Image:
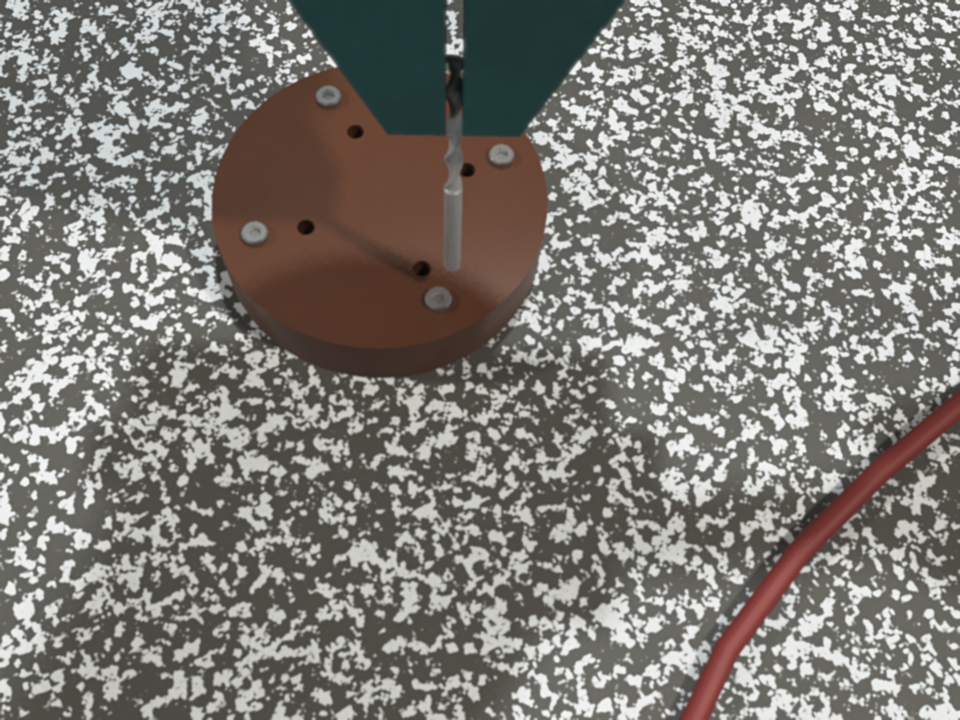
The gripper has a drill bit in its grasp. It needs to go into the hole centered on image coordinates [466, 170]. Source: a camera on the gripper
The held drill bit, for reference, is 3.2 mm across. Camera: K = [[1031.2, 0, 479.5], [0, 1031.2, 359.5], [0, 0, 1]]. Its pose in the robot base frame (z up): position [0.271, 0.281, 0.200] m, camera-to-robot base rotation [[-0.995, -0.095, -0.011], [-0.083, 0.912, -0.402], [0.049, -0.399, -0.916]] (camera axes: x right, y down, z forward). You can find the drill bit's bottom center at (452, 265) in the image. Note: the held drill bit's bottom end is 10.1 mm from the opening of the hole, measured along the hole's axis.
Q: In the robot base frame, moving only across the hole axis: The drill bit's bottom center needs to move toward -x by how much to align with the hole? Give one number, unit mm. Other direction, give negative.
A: 0.6
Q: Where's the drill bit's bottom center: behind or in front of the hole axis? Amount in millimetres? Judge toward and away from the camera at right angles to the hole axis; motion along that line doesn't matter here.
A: in front, 28.8 mm
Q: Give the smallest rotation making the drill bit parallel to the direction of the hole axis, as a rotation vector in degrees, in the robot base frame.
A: [-4, -1, 0]
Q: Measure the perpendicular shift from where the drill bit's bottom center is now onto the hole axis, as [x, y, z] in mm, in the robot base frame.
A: [-0.6, -28.9, 0.0]
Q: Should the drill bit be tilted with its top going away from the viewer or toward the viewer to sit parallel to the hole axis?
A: toward
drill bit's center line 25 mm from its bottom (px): (453, 186)
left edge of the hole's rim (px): (458, 169)
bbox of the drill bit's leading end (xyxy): [444, 258, 460, 272]
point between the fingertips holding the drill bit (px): (454, 108)
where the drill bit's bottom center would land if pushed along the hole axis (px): (451, 289)
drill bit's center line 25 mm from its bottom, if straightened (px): (455, 194)
